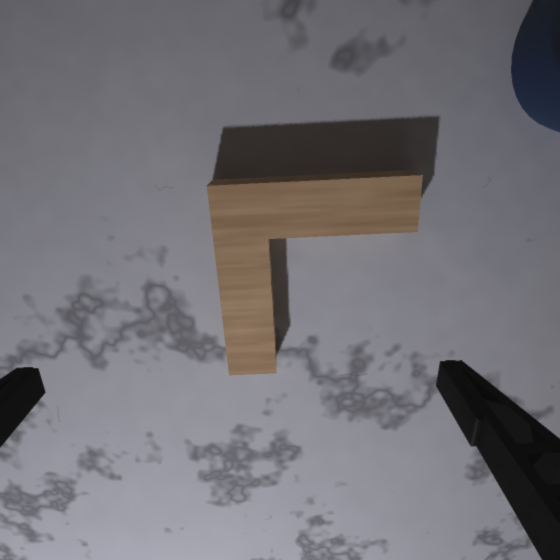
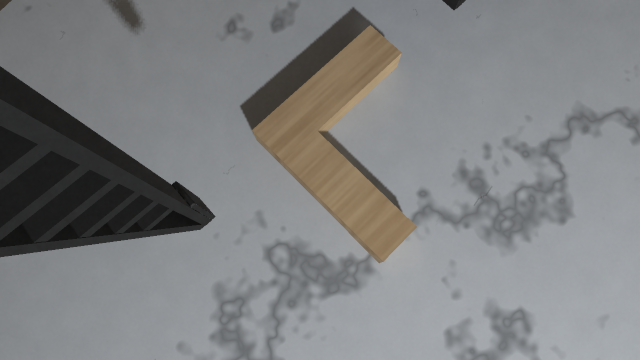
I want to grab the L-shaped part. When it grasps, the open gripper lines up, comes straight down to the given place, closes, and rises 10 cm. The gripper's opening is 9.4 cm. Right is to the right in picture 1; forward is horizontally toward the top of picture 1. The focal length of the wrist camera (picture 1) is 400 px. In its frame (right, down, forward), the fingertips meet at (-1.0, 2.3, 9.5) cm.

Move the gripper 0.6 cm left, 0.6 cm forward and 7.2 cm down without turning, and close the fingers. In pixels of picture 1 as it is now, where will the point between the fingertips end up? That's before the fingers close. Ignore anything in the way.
(240, 254)

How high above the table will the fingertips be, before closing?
0.6 cm

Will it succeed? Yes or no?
Yes

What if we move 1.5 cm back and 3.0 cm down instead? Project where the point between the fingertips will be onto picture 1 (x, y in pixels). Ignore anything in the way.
(249, 357)

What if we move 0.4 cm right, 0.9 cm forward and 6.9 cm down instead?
(264, 247)

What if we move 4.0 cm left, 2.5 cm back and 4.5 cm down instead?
(144, 356)

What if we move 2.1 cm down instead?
(246, 331)

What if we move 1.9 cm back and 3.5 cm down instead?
(251, 360)

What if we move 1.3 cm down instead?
(244, 345)

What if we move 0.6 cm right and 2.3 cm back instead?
(265, 450)

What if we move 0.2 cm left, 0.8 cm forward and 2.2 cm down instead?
(240, 306)
